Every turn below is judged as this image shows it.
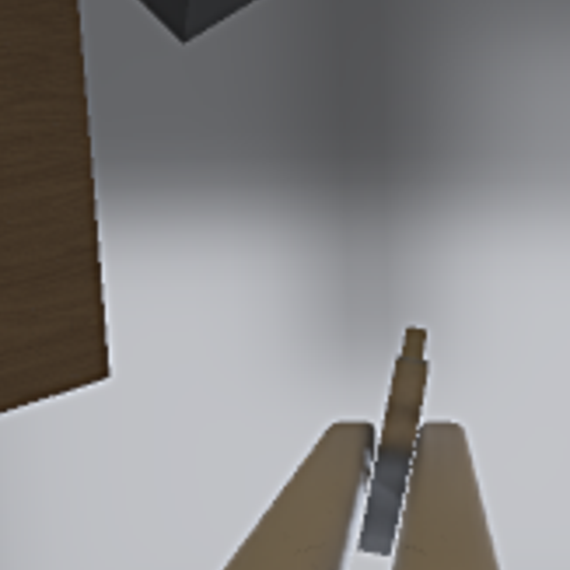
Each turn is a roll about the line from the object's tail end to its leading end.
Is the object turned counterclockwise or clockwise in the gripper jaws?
Clockwise

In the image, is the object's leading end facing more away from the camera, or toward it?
Away

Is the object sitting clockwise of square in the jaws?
Yes
